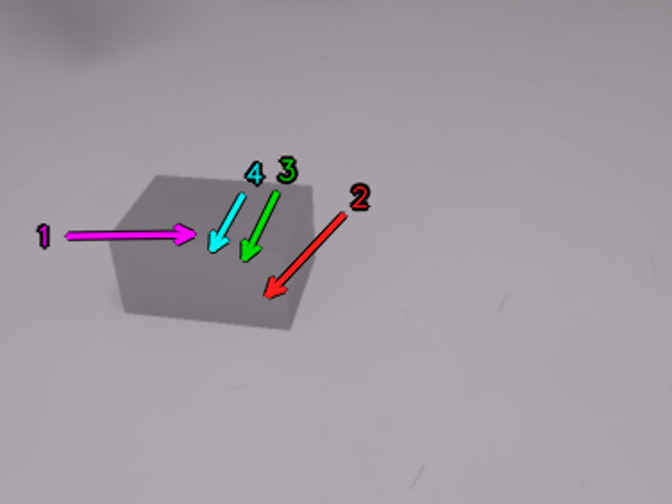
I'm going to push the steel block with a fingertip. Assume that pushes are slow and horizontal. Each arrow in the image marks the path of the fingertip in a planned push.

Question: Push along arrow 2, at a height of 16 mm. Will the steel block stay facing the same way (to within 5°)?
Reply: No
